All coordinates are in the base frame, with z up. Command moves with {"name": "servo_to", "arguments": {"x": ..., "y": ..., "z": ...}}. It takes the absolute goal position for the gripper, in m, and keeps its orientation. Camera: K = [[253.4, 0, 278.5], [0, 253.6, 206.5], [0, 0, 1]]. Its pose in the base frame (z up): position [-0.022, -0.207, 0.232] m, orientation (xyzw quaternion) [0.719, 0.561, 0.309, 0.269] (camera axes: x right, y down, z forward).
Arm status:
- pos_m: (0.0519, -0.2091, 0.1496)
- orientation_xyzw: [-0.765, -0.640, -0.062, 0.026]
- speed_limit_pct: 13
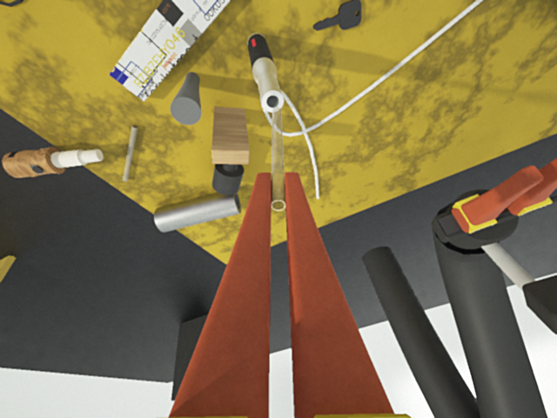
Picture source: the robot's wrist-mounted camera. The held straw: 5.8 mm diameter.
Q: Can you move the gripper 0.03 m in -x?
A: {"name": "servo_to", "arguments": {"x": 0.0219, "y": -0.2091, "z": 0.1496}}
